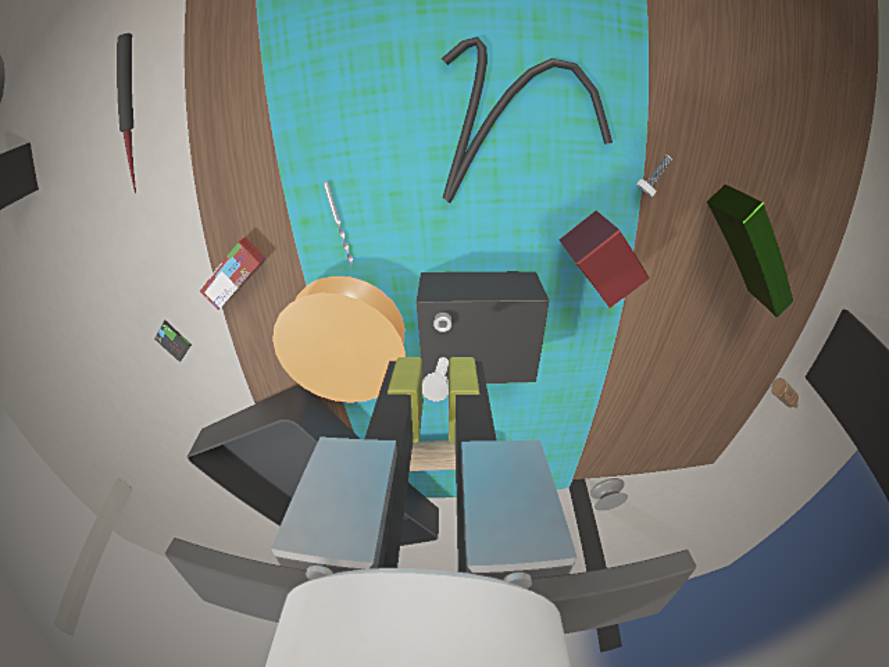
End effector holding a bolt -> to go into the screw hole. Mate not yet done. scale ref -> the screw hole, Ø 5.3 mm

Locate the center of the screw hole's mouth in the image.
(442, 325)
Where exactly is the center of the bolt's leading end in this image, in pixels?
(443, 362)
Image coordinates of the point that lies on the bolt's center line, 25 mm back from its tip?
(435, 387)
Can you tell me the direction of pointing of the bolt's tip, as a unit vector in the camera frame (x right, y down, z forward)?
[0.13, -0.36, 0.92]
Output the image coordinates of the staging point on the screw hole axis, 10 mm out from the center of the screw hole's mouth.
(442, 336)
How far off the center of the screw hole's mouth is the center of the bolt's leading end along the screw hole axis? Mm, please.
25.4 mm
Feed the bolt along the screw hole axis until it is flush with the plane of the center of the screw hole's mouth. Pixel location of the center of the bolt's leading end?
(444, 331)
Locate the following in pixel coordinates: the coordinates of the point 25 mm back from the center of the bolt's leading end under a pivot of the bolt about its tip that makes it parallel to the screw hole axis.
(442, 399)
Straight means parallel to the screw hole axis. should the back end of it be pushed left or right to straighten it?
right
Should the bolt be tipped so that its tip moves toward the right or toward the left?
Its tip should move toward the left.
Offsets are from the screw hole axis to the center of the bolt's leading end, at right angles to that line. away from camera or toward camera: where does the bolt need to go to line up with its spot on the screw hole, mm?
toward camera, 4.4 mm
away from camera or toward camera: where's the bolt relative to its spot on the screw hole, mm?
away from camera, 4.4 mm
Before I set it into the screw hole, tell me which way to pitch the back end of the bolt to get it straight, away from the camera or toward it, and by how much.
Away from the camera by 14°
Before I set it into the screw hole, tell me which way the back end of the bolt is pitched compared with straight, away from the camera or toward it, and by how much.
Toward the camera by 14°
